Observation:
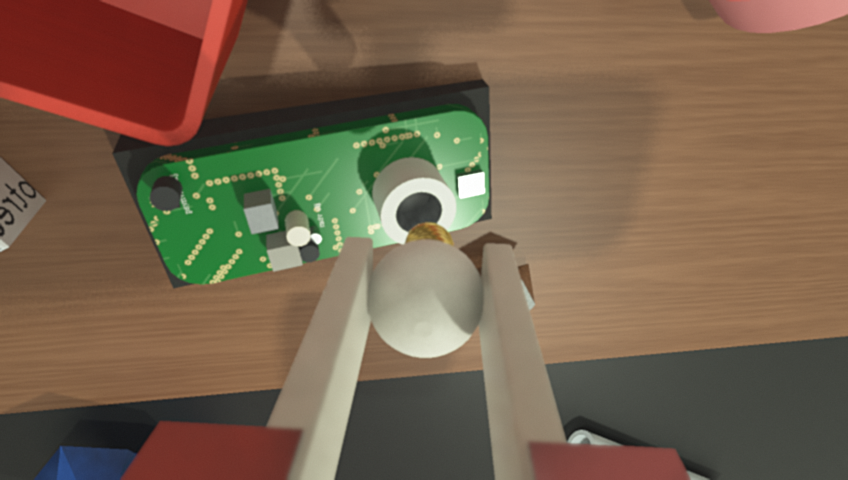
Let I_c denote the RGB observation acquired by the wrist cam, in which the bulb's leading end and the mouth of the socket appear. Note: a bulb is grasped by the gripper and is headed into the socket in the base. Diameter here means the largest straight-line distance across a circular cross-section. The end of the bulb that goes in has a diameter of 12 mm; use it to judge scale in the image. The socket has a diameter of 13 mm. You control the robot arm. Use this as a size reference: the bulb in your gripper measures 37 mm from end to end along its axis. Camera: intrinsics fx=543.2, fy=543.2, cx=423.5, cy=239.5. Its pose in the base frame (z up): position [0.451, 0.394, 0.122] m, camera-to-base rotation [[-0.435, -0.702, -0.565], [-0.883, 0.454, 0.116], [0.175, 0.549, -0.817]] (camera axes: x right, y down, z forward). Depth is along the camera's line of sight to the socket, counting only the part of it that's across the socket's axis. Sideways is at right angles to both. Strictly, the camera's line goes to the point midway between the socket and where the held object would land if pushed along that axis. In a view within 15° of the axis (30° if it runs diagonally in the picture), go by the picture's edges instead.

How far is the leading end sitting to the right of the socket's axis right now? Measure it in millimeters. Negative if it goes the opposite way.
-1.2

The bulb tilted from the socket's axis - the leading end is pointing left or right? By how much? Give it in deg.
Right, 11°

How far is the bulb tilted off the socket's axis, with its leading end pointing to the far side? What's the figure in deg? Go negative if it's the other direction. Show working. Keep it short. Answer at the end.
Leading end at (429, 244)
30 mm back along its center line: (425, 308)
If it were straight, that would be at (468, 327)
The difference has a component of 30.0 px to the near side
At about 3.75 px/mm, that's 30.0 / 3.75 = 8.0 mm
Its rear end leans asin(8.0 / 30) = 15° that way, so its leading end points to the far side
Answer: 15

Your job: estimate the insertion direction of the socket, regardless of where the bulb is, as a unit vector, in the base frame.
[0.03, 0.07, -1.00]

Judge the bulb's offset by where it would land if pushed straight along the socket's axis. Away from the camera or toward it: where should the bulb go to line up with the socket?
Away from it

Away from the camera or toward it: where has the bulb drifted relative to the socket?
Toward it

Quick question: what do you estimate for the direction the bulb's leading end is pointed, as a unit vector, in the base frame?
[-0.25, -0.10, -0.96]

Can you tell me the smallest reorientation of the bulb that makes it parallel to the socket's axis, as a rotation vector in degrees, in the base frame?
[10, -16, -1]
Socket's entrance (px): (419, 213)
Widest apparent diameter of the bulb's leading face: 48 px
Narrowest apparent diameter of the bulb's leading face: 44 px
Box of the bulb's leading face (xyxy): [405, 221, 452, 265]
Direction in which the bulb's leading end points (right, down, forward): [0.03, -0.40, 0.92]
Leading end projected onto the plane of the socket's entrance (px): (411, 207)
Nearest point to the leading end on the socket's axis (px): (437, 249)
